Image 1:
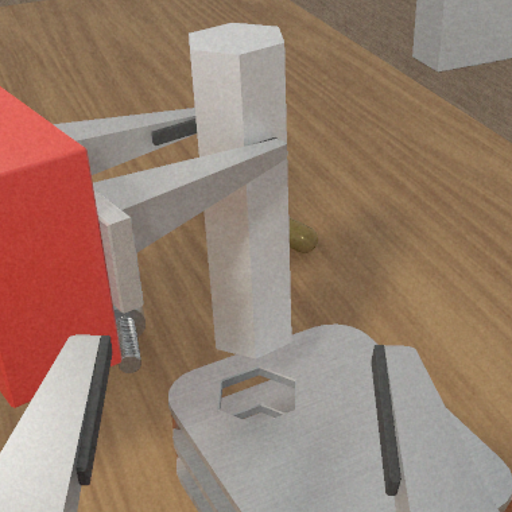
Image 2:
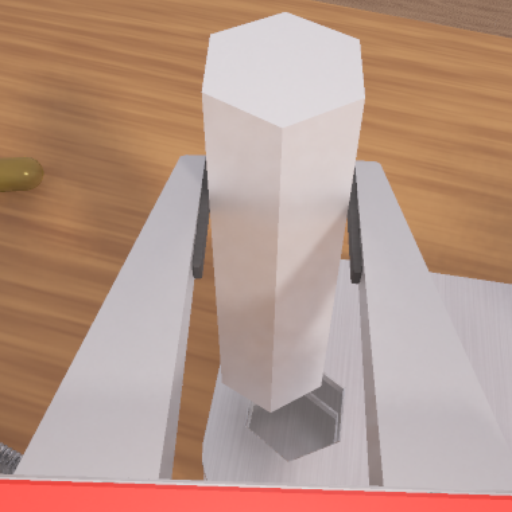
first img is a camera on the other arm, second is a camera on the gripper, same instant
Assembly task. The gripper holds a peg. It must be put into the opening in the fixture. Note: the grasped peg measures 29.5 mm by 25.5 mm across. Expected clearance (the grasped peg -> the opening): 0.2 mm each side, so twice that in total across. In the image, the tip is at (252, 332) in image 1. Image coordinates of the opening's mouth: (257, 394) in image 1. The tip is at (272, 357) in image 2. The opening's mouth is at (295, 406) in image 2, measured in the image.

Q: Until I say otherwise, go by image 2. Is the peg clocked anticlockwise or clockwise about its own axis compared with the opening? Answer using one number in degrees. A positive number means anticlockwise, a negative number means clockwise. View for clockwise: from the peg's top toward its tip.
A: 7
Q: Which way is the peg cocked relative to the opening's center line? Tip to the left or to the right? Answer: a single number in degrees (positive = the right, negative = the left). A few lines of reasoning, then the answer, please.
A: Tip at (272, 357)
50 mm back along its center line: (276, 247)
If it were straight, that would be at (281, 247)
The difference has a component of 5.0 px to the left
At about 4.66 px/mm, that's 5.0 / 4.66 = 1.1 mm
Its top leans asin(1.1 / 50) = 1° that way, so its tip points to the right
Answer: 1
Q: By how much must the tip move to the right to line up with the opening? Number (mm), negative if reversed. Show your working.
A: Tip at (272, 357), opening at (295, 406)
Gap along the axis ≈ 20.6 mm
Pushed straight in, it lands at (269, 391)
Its miss has a component of 27.9 px to the left
Scale that way ≈ 3.52 px/mm
Offset = 27.9 / 3.52 = 7.9 mm
Answer: 7.9
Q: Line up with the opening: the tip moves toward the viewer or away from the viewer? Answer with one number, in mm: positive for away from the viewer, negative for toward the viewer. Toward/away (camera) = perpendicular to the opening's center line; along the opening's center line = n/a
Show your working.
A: Image 2: tip at (272, 357), opening at (295, 406)
Image 1: tip at (252, 332), opening at (257, 394)
Let g be the gap along the axis, d the offset away from image 2's camera, and s the offset to the right in image 2
s ≈ -7.9 mm
In image 2 it looks 10.7 mm out along the axis: 0.4 g + 0.91 d + 0.04 s = 10.7
In image 1 it looks 21.0 mm out along the axis: 0.75 g + 0.31 d - 0.58 s = 21.0
Solving: g = 20.6 mm, d = 3.0 mm
Answer: -3.0
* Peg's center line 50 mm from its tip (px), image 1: (244, 202)
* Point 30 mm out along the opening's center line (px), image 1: (254, 325)
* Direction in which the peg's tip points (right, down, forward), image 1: [0.05, 0.82, 0.57]
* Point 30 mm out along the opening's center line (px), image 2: (303, 355)
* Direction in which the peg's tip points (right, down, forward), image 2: [-0.03, 0.70, 0.71]
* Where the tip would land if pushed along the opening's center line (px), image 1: (254, 378)
